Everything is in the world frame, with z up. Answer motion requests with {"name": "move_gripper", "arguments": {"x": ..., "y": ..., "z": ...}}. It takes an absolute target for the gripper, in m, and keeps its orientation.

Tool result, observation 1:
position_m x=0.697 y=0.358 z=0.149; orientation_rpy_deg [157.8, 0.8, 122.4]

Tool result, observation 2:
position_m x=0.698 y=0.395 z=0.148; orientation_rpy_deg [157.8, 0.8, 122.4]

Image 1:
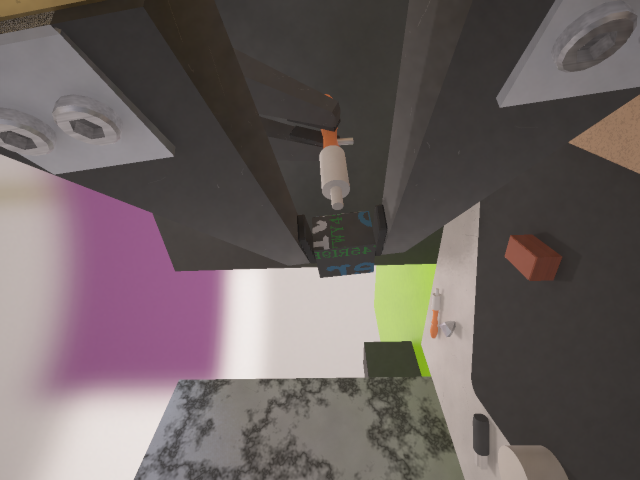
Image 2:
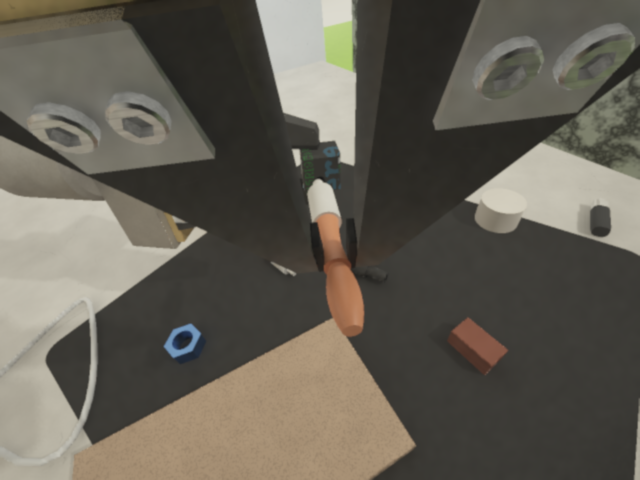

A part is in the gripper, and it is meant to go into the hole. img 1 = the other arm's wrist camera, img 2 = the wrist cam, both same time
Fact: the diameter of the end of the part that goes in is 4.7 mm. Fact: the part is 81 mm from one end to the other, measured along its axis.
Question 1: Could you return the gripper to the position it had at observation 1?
{"name": "move_gripper", "arguments": {"x": 0.697, "y": 0.358, "z": 0.149}}
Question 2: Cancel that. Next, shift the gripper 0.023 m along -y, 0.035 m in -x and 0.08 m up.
{"name": "move_gripper", "arguments": {"x": 0.663, "y": 0.372, "z": 0.228}}
